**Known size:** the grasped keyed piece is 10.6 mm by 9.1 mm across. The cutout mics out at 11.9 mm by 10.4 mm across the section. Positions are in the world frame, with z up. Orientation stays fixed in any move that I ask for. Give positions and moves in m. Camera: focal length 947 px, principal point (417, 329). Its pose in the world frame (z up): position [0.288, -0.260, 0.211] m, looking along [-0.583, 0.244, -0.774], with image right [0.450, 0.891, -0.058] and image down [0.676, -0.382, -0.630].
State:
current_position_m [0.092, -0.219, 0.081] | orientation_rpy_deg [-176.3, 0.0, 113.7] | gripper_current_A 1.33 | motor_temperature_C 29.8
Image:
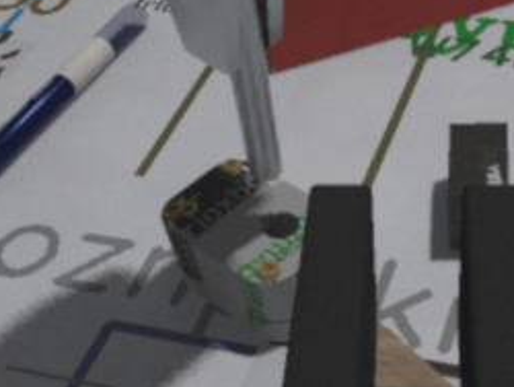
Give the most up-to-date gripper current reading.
1.33 A

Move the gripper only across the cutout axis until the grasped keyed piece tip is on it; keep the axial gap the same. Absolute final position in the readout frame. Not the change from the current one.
[0.096, -0.219, 0.081]

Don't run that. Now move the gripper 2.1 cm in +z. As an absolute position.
[0.092, -0.219, 0.102]
